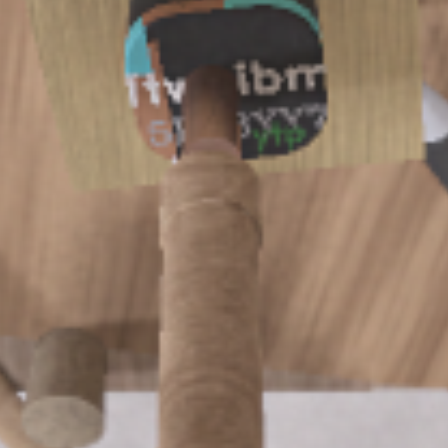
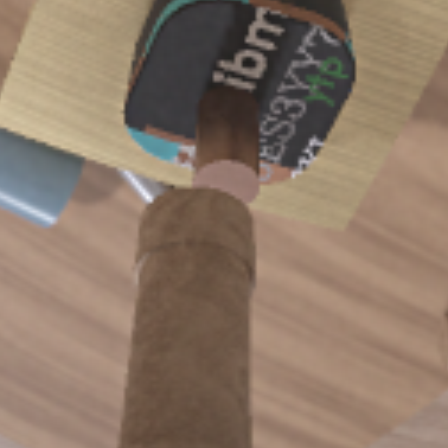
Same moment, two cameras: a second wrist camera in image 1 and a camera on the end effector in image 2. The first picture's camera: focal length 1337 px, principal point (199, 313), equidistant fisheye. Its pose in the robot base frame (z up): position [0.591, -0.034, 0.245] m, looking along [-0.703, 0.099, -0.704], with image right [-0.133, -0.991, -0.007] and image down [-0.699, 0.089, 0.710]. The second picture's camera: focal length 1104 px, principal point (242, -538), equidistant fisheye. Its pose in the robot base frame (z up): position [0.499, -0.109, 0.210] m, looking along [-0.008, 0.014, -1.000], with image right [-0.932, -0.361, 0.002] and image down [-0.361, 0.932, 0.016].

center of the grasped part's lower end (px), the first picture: (211, 187)
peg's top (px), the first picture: (211, 160)
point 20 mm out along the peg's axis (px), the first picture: (211, 250)
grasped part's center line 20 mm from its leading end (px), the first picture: (210, 285)
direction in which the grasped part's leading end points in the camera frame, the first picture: [0.01, -0.71, 0.70]
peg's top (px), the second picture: (226, 185)
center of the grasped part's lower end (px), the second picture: (197, 226)
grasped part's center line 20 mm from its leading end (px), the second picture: (191, 335)
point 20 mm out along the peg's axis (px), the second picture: (224, 283)
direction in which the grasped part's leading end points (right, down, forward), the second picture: [0.00, -0.02, 1.00]
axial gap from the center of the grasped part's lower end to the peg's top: 11.0 mm
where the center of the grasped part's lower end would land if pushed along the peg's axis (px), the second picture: (199, 175)
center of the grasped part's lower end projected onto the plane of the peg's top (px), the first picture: (211, 140)
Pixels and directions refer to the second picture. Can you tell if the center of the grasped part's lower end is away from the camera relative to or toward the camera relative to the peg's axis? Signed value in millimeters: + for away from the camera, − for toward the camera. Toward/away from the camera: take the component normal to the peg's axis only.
-1.7
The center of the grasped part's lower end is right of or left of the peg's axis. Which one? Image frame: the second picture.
left
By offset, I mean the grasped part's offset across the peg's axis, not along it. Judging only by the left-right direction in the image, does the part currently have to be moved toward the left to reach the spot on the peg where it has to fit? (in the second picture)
No
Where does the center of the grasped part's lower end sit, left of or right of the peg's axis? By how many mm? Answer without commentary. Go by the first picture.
0.1 mm left
